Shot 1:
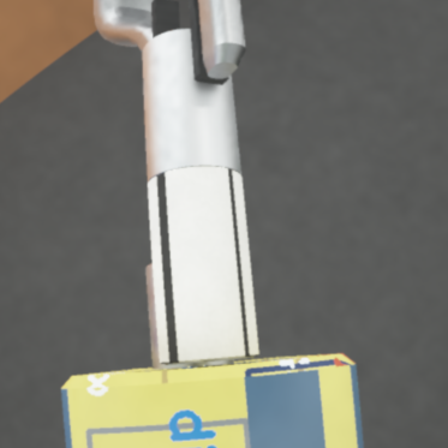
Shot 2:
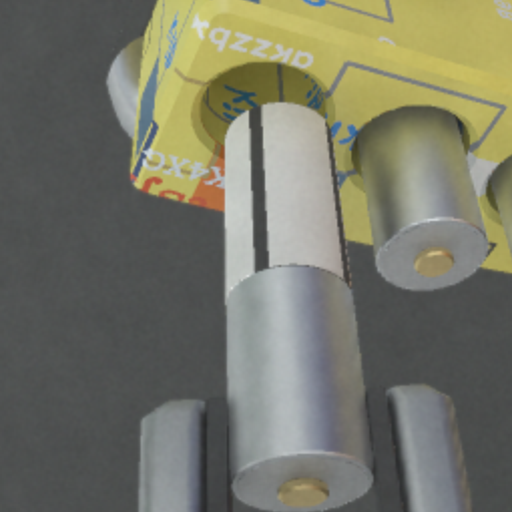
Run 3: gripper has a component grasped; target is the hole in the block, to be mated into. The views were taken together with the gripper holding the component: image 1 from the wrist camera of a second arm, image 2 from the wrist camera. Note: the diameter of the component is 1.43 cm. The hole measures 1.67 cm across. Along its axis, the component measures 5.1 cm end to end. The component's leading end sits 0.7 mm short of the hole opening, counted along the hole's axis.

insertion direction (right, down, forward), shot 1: [0.09, 0.97, -0.22]
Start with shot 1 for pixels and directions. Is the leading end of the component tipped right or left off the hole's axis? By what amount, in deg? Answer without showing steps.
0 deg
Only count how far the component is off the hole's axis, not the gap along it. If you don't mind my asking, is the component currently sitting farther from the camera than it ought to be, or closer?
farther
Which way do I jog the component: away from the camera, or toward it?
toward
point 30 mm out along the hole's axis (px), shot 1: (174, 160)
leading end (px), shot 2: (278, 140)
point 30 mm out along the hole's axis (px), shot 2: (272, 302)
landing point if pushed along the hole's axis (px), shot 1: (210, 366)
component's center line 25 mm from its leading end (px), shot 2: (288, 291)
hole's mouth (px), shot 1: (189, 367)
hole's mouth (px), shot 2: (263, 116)
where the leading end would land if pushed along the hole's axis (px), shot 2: (278, 137)
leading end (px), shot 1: (209, 361)
